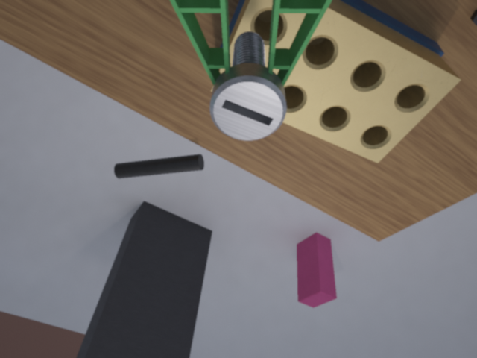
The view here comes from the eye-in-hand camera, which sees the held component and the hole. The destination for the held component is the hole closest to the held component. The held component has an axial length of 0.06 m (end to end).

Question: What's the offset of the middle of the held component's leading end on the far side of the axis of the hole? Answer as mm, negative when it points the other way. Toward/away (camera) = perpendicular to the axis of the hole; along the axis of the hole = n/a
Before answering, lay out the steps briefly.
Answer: Tip at (249, 45), hole at (268, 27)
Gap along the axis ≈ 26.5 mm
Pushed straight in, it lands at (251, 27)
Its miss has a component of 1.4 px away from the camera
Scale that way ≈ 1.8 px/mm
Offset = 1.4 / 1.8 = 0.8 mm
Final answer: +0.8

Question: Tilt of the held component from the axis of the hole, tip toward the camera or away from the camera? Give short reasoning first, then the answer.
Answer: If it were straight, the held component would be seen about 22° from end-on
It's seen about 24° from end-on
Its back end leans 24 - 22 = 2° away from the camera, so its tip points toward the camera
Final answer: toward

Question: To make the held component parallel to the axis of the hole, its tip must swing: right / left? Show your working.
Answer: Tip at (249, 45)
50 mm back along its center line: (248, 98)
If it were straight, that would be at (243, 93)
The difference has a component of 4.6 px right
At about 2.42 px/mm, that's 4.6 / 2.42 = 1.9 mm
Its back end leans asin(1.9 / 50) = 2° that way, so its tip points left
Final answer: right

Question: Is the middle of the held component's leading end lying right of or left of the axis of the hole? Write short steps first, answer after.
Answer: Tip at (249, 45), hole at (268, 27)
Gap along the axis ≈ 26.5 mm
Pushed straight in, it lands at (251, 27)
Its miss has a component of 17.5 px left
Scale that way ≈ 1.74 px/mm
Offset = 17.5 / 1.74 = 10.1 mm
Final answer: left

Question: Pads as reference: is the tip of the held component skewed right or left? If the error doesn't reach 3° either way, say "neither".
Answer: neither

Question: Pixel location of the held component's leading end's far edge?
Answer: (248, 59)

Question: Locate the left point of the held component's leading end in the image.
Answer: (235, 45)

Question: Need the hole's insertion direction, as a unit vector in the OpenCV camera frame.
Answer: [0.07, -0.68, 0.73]

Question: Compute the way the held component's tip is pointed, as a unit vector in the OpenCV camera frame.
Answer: [0.03, -0.71, 0.70]

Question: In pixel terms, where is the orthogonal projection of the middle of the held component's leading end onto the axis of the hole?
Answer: (268, 45)

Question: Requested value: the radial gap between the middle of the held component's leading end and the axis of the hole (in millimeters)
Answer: 10.1 mm
